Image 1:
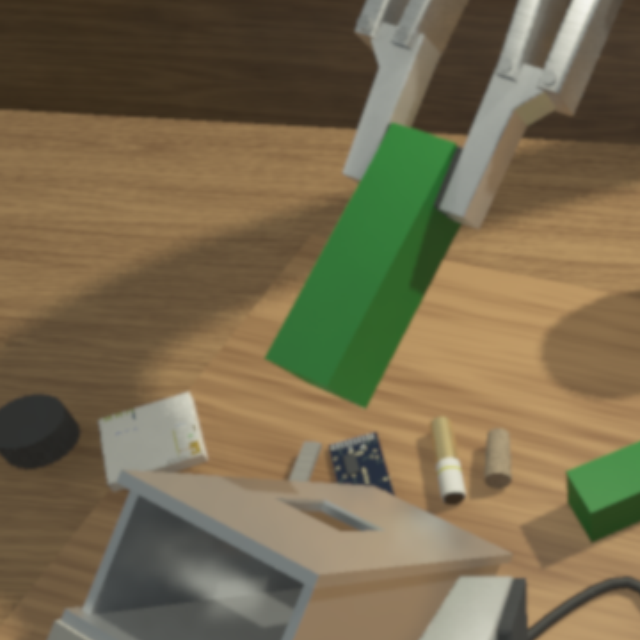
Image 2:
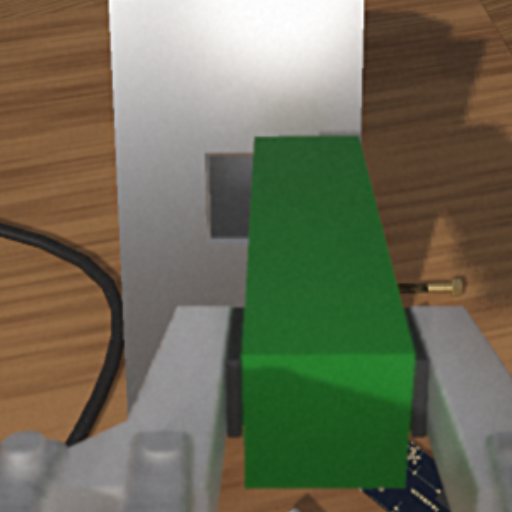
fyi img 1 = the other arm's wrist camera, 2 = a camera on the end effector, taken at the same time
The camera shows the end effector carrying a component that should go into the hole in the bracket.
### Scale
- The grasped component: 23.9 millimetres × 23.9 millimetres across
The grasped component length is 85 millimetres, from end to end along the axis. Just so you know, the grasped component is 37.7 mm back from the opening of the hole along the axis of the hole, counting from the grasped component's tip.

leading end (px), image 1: (316, 384)
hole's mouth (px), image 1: (332, 514)
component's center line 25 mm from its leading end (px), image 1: (353, 314)
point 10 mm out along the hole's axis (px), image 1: (343, 486)
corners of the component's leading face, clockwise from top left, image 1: (263, 358), (326, 386), (366, 409), (307, 383)
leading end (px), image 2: (305, 183)
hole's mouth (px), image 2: (252, 198)
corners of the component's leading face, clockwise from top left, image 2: (254, 136), (358, 135), (355, 229), (255, 229)
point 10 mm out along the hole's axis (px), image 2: (251, 208)
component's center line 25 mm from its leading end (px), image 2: (310, 233)
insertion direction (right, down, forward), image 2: [0.00, -0.23, 0.97]
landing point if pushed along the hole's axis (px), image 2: (301, 150)
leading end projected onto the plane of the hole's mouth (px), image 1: (270, 496)

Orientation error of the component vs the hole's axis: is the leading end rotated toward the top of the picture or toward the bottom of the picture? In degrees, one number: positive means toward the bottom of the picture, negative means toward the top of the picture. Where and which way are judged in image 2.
-10

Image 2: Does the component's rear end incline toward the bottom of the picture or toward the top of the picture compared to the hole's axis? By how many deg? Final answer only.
10° down

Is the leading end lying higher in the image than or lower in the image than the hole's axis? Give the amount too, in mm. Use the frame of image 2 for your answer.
13.7 mm higher

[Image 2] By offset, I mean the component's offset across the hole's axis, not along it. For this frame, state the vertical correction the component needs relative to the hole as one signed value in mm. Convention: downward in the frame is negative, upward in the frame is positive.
-13.7 mm

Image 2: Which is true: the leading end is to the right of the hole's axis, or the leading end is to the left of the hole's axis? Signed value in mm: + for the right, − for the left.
+13.8

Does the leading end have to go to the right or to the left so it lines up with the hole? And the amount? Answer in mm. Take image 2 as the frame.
13.8 mm left

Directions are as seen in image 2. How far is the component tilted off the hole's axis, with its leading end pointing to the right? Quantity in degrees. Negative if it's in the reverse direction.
0

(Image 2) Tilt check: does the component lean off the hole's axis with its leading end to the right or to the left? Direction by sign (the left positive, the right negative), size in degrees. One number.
0

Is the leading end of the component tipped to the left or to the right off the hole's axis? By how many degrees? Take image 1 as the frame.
5° left

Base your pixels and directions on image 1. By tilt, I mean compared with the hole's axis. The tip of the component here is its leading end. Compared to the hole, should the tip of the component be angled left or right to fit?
Right.
